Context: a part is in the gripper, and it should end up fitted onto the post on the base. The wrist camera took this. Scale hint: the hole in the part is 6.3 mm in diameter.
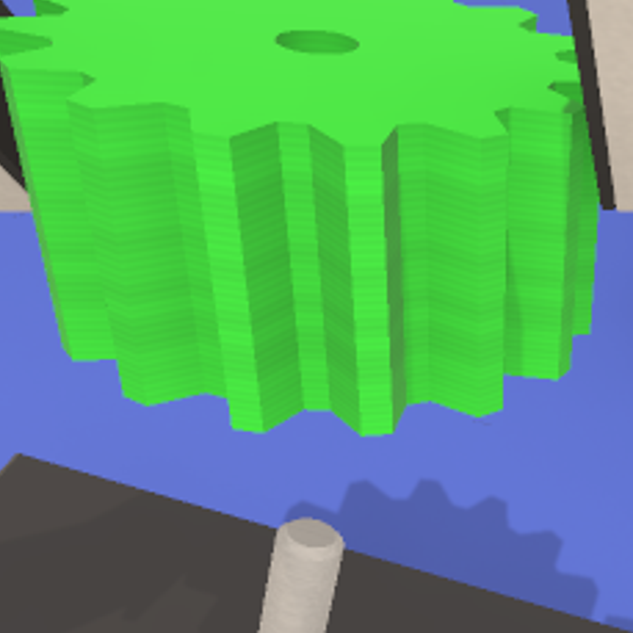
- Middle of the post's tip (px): [311, 532]
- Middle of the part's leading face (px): [335, 303]
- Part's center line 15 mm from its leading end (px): [323, 129]
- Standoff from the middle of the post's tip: 17.8 mm
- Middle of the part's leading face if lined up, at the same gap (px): [345, 363]
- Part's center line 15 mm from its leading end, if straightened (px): [367, 138]
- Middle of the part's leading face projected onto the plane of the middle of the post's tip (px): [304, 468]

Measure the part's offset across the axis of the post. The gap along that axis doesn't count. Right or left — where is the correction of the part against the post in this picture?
Right

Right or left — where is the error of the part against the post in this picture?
Left

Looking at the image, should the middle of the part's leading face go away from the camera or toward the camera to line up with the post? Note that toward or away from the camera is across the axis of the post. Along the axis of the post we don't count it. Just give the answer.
Toward

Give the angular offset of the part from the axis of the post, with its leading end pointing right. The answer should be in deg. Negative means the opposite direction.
13
